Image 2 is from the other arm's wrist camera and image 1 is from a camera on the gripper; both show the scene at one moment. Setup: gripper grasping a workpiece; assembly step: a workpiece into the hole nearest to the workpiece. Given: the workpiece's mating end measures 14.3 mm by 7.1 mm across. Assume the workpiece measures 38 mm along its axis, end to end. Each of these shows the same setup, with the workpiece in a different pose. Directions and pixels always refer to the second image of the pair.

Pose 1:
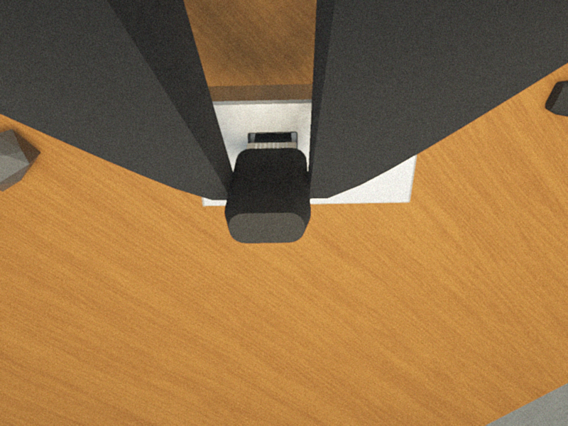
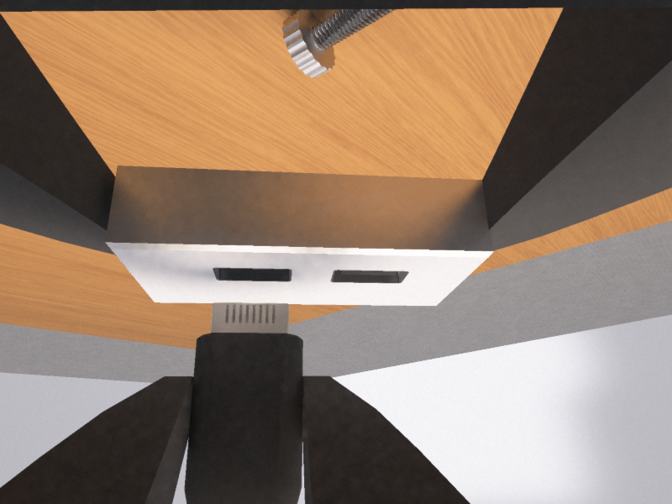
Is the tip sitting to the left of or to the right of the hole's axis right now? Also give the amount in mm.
0.0 mm
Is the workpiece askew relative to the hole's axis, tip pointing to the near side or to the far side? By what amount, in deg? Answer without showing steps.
0°
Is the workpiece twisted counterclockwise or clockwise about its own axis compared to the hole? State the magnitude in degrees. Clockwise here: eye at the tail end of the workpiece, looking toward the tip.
0°
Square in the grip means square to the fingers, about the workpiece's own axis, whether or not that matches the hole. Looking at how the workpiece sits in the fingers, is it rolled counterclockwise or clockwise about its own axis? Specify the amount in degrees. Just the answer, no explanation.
0°

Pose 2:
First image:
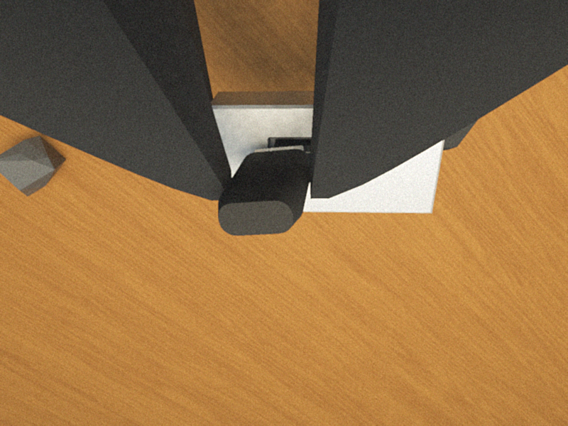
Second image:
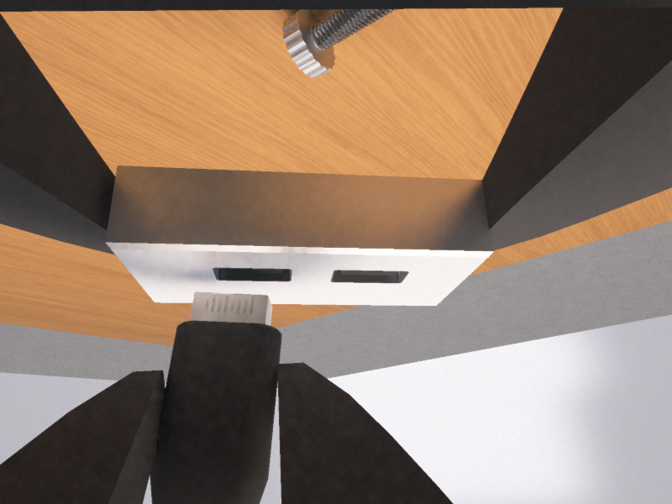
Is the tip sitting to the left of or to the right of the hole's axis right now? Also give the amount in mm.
Left, 3.4 mm
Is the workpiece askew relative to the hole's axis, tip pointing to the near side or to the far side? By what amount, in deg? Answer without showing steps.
Far side, 3°
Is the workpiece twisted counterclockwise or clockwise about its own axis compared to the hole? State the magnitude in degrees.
Counterclockwise, 7°
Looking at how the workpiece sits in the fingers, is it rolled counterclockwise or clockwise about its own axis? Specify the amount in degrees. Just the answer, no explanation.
Counterclockwise, 6°

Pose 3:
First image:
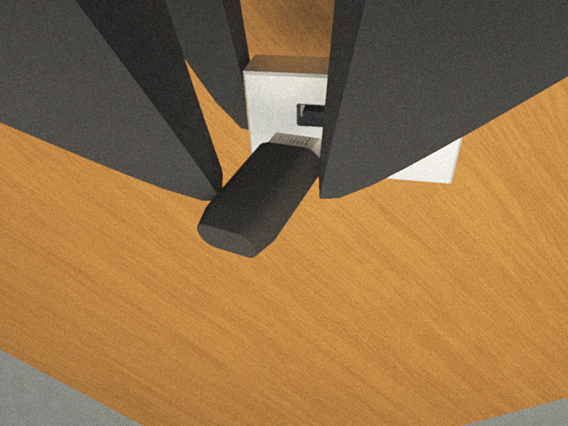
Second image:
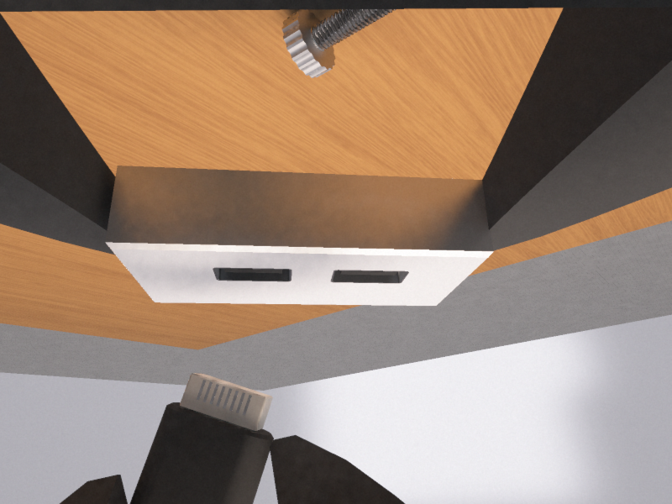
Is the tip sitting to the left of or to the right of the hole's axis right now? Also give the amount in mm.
Left, 2.7 mm
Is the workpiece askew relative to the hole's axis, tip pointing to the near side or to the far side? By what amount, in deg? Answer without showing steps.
Near side, 11°
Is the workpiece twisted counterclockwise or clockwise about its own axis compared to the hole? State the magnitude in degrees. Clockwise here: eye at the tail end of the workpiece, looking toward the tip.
Counterclockwise, 8°
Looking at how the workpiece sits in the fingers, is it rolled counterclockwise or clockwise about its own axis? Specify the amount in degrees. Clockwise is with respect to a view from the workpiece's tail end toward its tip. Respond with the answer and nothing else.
Counterclockwise, 12°

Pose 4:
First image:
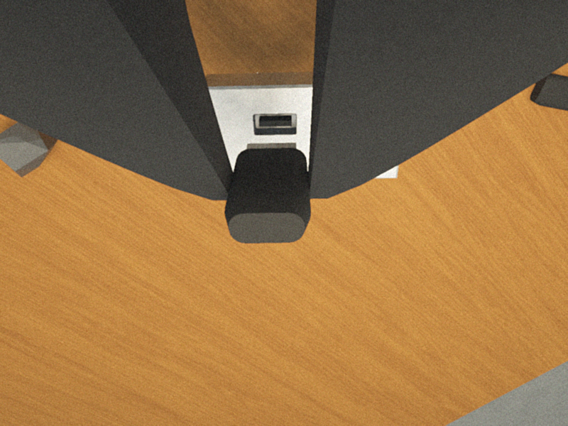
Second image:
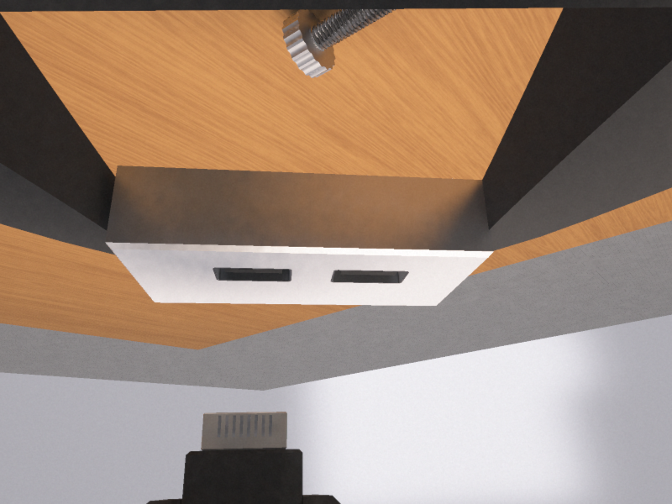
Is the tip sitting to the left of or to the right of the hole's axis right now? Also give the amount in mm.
Left, 0.1 mm
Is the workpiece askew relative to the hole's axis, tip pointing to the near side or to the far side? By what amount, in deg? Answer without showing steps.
0°
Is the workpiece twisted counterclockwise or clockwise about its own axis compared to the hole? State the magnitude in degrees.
0°
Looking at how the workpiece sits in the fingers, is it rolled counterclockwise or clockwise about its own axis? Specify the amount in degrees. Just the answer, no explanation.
0°
